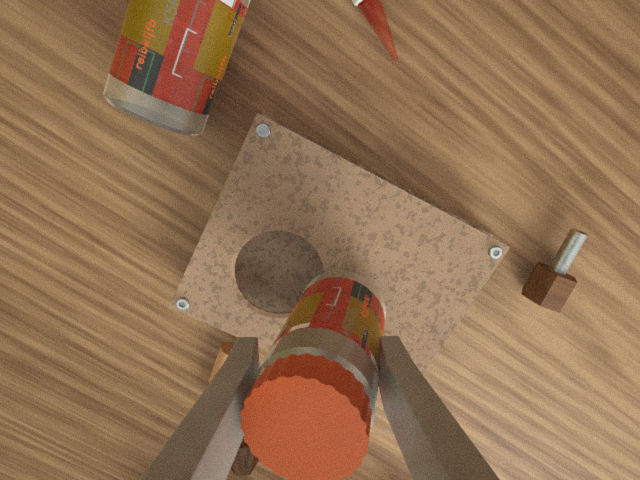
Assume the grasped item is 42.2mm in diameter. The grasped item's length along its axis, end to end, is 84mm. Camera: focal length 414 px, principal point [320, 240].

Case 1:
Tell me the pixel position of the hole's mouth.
[278, 274]

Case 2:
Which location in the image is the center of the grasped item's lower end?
[342, 308]

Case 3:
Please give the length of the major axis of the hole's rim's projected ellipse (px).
90

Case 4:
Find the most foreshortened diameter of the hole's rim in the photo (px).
83

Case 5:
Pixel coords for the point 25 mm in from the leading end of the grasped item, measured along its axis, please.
[334, 334]

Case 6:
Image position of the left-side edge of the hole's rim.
[234, 272]

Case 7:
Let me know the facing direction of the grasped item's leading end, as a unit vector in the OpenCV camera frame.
[0.20, -0.29, 0.94]

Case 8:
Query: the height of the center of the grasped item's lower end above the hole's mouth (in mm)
5

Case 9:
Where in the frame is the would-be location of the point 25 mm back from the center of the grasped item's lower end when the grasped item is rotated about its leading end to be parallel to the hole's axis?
[346, 335]

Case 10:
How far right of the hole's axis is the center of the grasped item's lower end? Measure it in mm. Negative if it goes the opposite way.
+32

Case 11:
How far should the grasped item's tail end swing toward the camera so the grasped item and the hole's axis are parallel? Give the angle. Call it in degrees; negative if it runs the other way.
+1

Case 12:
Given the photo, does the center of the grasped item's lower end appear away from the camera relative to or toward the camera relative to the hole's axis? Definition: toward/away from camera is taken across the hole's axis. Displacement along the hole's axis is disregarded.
Away

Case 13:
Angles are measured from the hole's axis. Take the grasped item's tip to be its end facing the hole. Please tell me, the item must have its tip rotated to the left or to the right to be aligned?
To the left.

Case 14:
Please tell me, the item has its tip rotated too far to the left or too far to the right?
Too far to the right.
